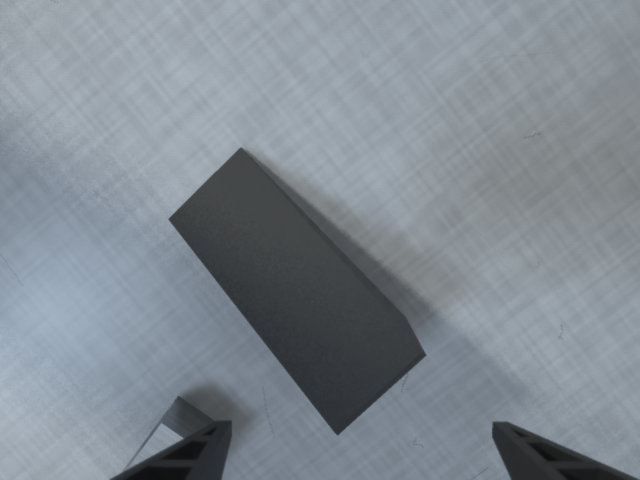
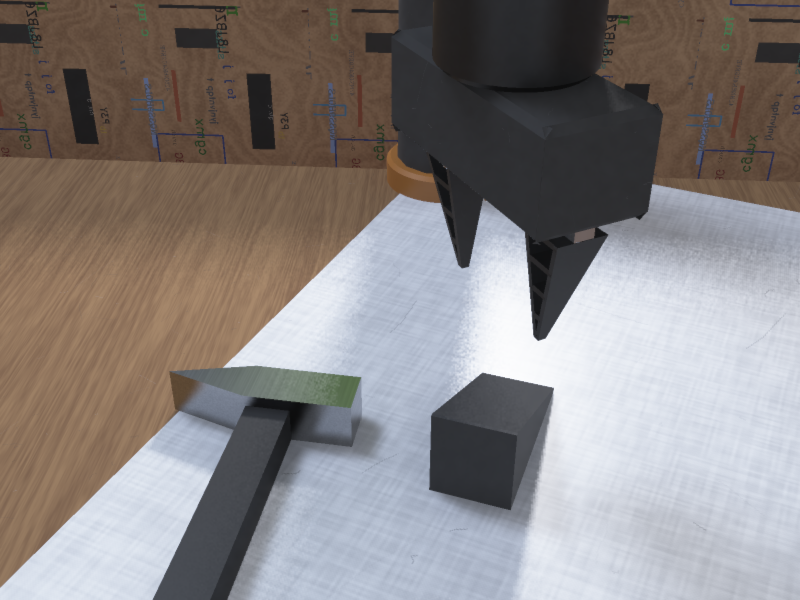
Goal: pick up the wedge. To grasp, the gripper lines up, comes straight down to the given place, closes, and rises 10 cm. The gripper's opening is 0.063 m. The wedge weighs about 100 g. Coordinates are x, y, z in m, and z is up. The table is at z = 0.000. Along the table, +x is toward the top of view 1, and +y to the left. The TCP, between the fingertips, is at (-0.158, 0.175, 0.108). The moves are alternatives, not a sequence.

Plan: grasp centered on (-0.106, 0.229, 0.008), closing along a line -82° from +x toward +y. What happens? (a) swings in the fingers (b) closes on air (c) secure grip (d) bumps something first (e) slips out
e

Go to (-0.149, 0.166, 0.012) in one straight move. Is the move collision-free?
No.

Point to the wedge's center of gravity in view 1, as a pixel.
(312, 302)

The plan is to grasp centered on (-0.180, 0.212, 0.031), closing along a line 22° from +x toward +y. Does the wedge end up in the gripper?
No.

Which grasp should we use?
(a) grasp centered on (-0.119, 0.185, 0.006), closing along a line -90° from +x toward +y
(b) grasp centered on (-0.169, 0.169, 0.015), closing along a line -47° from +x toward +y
(b)

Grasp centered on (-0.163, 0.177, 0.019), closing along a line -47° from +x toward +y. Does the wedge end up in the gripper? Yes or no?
Yes

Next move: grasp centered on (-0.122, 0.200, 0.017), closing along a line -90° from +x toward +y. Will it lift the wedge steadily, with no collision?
No

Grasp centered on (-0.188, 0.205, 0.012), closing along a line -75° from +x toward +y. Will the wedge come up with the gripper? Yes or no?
No

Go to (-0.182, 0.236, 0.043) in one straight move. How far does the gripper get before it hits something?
All the way

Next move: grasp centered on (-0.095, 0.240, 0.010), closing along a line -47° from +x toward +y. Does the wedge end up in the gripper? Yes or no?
No

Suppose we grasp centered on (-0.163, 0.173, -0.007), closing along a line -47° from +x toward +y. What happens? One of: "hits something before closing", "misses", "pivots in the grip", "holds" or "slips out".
hits something before closing

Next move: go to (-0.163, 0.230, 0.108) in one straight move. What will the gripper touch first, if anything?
Nothing
